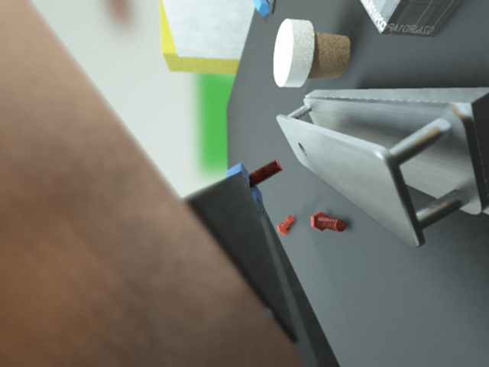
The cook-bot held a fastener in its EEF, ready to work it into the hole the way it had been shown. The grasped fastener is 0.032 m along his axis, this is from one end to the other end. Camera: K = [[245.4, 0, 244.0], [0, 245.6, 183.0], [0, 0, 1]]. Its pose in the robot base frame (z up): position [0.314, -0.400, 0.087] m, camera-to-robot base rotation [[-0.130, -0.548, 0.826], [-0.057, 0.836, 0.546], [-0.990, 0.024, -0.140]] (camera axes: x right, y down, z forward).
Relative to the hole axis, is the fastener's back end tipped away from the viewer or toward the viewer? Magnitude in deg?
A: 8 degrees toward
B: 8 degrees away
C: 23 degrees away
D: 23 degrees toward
B

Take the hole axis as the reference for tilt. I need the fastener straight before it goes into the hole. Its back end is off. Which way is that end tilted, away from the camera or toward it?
Away from the camera.

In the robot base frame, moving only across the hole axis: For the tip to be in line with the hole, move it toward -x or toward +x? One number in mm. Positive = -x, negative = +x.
3.3

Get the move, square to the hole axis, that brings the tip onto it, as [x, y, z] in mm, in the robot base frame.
[-3.3, -2.4, 1.0]

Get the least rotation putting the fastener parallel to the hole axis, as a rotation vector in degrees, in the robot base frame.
[3, -7, 5]

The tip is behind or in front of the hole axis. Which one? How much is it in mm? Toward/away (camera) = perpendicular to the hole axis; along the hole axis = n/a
Can't tell exactly from this view: somewhere between 3.0 mm in front and 8.0 mm behind. I'd look again from closer, or from another side.

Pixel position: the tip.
(279, 164)

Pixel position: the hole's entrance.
(302, 149)

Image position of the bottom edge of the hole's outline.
(306, 156)

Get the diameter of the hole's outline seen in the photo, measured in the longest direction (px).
16

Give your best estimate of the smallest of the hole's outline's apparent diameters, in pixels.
3

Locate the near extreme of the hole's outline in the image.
(304, 148)

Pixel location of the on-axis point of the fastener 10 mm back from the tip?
(263, 173)

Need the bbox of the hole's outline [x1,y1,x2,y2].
[298, 142, 307, 156]

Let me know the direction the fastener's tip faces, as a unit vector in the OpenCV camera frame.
[0.85, -0.48, -0.22]

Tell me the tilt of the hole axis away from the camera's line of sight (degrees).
79

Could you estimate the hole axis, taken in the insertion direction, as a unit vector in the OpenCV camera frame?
[0.85, -0.53, -0.07]

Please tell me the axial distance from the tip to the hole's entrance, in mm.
13.9

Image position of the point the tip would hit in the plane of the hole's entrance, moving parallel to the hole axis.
(301, 150)

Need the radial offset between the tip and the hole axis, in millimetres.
4.2
